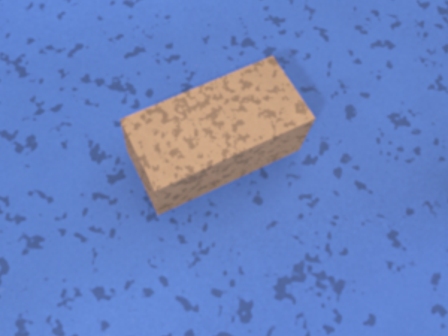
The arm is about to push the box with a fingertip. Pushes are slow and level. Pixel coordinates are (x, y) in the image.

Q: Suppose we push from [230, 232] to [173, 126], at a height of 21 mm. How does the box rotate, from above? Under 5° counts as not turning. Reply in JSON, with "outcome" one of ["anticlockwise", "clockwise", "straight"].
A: {"outcome": "clockwise"}
